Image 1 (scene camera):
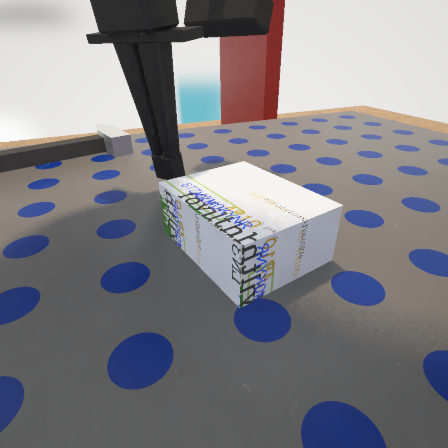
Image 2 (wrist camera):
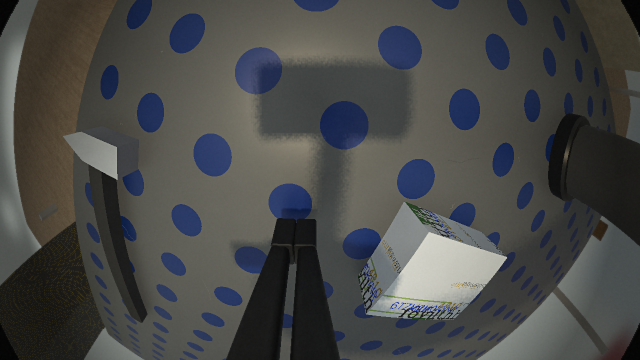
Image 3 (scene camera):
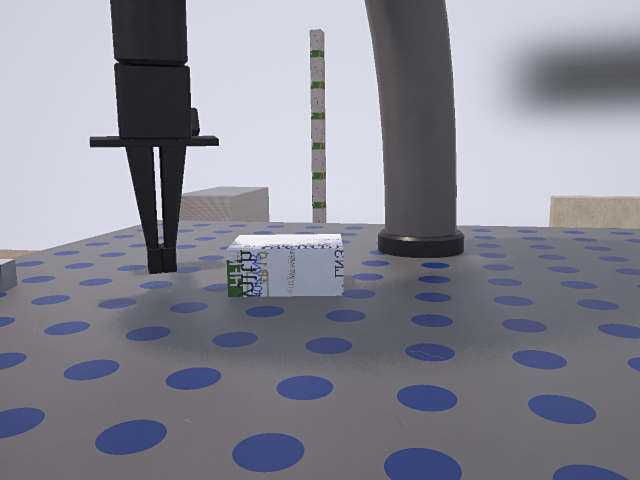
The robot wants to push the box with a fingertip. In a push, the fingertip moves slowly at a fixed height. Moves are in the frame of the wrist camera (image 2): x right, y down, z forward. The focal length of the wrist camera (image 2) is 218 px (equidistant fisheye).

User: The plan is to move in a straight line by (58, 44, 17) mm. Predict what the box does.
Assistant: It slides, and turns counterclockwise by about 20° (seen from above).

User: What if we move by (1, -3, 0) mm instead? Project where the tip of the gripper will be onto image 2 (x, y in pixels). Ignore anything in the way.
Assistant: (299, 223)

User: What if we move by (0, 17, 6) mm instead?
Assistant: (298, 253)
